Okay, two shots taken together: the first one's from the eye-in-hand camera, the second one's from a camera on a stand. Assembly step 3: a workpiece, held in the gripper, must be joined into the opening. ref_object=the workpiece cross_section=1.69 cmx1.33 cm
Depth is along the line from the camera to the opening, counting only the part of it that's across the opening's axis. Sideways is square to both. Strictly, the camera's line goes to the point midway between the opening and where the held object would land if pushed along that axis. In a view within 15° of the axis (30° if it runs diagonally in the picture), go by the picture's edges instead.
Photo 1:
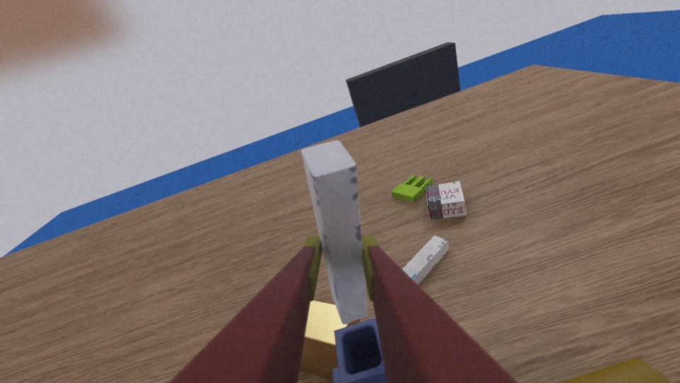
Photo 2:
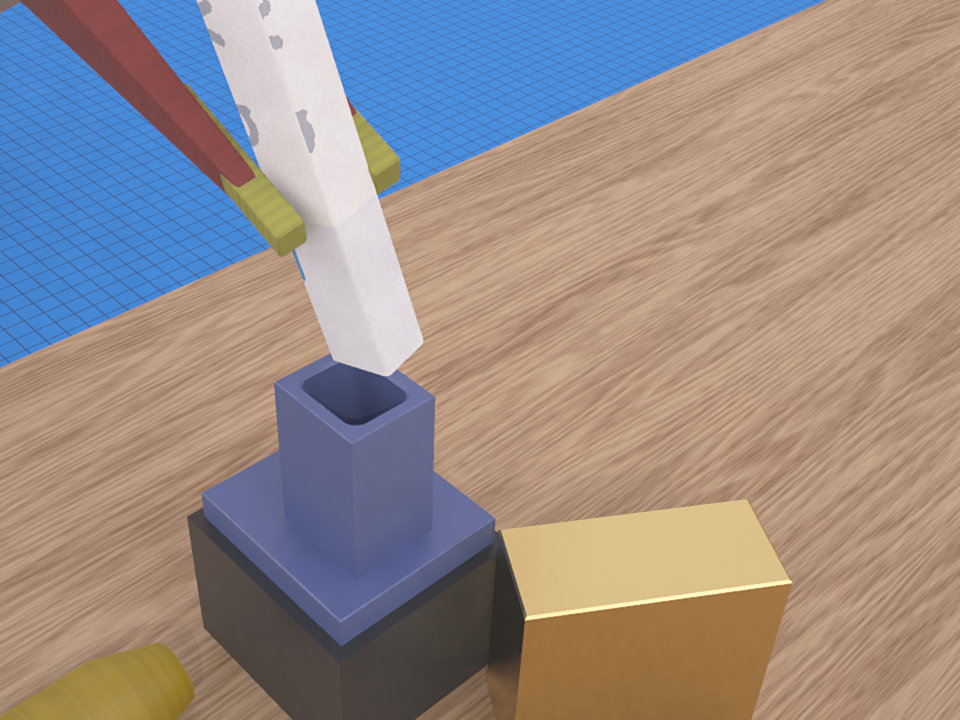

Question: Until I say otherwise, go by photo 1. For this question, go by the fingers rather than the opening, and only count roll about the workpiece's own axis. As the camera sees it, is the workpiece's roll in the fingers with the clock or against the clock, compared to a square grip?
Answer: against the clock
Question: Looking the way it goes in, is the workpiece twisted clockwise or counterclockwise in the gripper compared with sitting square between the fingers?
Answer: It's twisted counterclockwise in the gripper.
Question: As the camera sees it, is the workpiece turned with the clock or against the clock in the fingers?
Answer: against
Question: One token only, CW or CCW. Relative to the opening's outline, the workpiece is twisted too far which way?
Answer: CCW
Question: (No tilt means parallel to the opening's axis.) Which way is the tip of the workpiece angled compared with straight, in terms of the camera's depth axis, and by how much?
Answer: Away from the camera, 12.8°
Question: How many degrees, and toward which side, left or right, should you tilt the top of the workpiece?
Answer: 8.1 degrees, left
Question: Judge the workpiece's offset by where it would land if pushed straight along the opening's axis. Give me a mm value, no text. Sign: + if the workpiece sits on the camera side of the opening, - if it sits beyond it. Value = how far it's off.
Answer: -10
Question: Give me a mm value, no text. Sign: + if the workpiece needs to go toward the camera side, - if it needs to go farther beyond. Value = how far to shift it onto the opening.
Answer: 10
